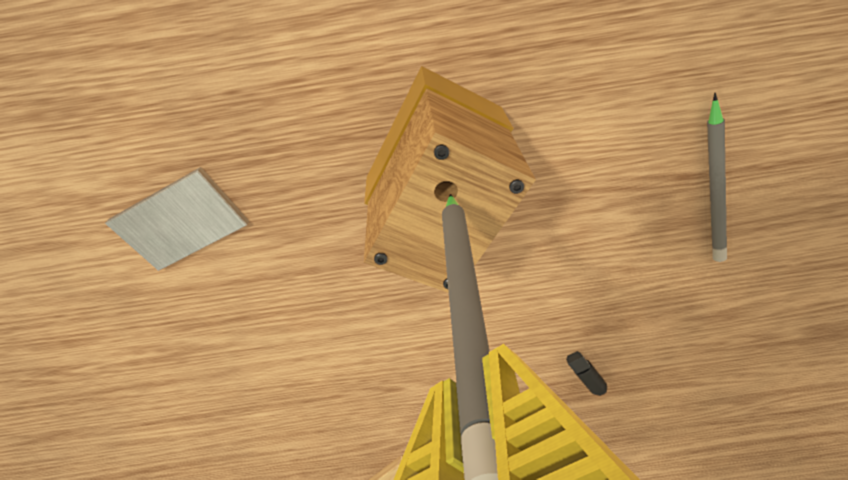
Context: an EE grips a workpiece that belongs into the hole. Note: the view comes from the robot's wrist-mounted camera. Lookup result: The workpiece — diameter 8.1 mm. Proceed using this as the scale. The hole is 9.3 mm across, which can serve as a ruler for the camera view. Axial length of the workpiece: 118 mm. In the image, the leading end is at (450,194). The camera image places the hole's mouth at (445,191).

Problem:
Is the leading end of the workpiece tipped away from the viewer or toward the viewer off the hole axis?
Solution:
away
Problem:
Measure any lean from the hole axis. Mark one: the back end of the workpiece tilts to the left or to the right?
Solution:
left
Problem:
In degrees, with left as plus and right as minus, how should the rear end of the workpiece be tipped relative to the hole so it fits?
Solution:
-2°
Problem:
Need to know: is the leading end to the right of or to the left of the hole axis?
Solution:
right
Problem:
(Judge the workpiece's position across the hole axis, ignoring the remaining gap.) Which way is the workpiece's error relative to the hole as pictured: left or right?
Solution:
Right
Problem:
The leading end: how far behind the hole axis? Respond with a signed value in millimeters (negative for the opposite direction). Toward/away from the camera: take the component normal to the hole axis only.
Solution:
-0.1
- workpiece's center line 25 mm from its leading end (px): (454,226)
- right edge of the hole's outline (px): (457,188)
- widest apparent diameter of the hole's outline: 24 px
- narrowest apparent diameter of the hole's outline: 21 px
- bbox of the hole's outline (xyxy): [434, 180, 457, 201]
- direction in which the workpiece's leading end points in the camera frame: [-0.01, -0.50, 0.87]
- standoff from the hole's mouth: 3.4 mm
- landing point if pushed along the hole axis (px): (449,190)
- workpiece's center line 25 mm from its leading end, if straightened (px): (458,231)
